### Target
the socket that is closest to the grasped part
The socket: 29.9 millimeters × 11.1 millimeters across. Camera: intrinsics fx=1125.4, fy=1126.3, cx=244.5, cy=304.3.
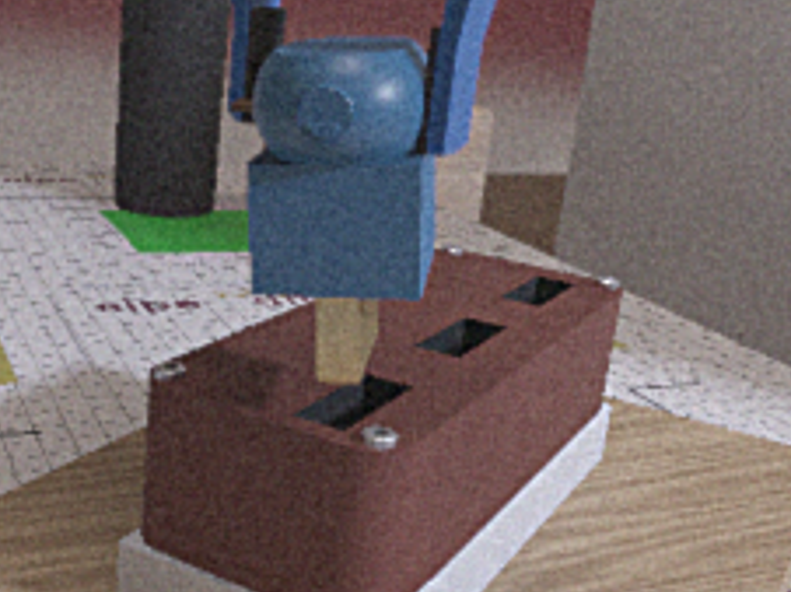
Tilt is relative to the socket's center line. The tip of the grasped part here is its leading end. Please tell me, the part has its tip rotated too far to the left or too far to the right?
Too far to the right.
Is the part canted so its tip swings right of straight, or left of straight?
Right
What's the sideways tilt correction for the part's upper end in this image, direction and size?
Right, 6°
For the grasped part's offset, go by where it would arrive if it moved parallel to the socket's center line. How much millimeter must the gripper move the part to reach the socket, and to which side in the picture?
2.1 mm to the right
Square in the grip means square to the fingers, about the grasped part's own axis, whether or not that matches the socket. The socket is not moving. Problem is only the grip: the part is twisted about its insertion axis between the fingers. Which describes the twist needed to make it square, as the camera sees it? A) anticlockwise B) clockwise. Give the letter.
B
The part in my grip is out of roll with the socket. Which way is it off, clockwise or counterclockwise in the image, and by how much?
Counterclockwise, by 20°.
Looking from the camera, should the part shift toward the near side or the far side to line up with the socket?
Far side
